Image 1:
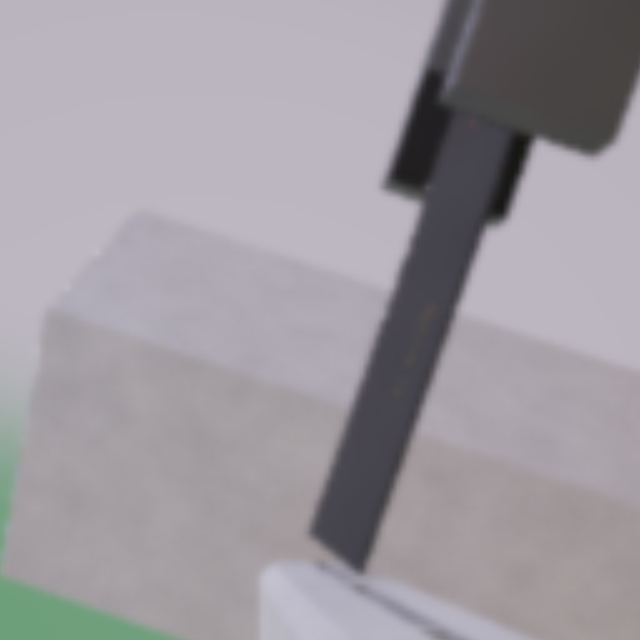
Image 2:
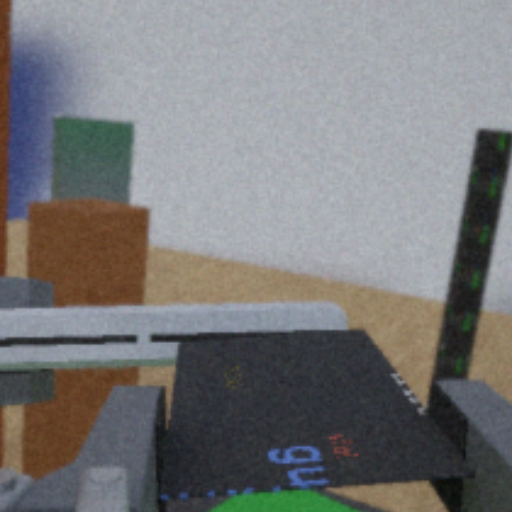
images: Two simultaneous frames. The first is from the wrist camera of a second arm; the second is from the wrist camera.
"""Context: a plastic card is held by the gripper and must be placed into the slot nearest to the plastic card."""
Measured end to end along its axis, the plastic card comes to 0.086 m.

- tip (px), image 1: (331, 552)
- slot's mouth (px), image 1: (333, 571)
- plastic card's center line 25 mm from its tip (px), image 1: (387, 394)
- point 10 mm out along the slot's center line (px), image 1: (333, 503)
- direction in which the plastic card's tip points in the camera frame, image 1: [-0.32, 0.94, 0.10]
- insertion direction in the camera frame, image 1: [0.00, 1.00, 0.05]
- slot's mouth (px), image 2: (244, 336)
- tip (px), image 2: (270, 336)
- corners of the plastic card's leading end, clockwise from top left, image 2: (183, 342), (358, 328), (358, 331), (183, 345)
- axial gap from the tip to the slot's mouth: 2.5 mm
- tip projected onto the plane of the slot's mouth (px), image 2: (269, 337)
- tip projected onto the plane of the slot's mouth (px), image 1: (331, 569)

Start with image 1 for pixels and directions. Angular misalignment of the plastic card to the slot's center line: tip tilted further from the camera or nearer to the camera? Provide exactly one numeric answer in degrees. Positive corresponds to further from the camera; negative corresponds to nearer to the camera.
1.4

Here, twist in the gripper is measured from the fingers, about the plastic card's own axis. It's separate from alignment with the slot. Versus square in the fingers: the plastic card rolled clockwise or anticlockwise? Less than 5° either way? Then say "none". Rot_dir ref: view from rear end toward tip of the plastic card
none

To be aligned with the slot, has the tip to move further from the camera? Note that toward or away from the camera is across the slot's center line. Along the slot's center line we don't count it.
no

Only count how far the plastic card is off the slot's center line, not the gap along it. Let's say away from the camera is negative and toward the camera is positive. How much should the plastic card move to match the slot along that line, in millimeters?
+7.6 mm

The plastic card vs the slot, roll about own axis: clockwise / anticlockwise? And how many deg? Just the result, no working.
anticlockwise, 3.6°

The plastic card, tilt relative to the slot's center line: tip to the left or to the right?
left

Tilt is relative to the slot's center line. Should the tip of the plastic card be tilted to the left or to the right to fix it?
The tip should be tilted to the right.

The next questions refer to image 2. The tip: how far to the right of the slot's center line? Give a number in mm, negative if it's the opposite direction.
7.6

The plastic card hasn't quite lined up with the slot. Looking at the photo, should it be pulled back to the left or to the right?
It should be pulled back to the left.
